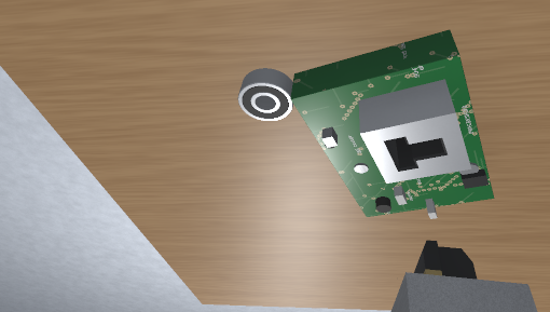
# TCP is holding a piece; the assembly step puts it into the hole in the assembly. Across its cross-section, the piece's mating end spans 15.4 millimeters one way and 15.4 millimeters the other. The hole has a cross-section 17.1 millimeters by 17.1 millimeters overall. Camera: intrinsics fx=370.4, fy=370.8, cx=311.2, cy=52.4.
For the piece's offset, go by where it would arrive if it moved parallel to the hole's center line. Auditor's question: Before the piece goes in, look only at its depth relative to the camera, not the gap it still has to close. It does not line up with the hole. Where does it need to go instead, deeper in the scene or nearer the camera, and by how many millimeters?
Nearer the camera, 14.4 mm

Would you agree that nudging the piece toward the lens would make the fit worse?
No

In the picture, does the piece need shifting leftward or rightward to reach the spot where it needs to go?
It needs shifting leftward.

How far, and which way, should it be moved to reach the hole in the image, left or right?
1.5 mm left

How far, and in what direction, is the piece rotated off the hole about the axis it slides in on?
24 degrees clockwise

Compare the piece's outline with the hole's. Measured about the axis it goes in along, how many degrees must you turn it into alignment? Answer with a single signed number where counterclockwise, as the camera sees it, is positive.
+24 degrees

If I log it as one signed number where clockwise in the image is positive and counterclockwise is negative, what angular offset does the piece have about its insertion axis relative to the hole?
24°
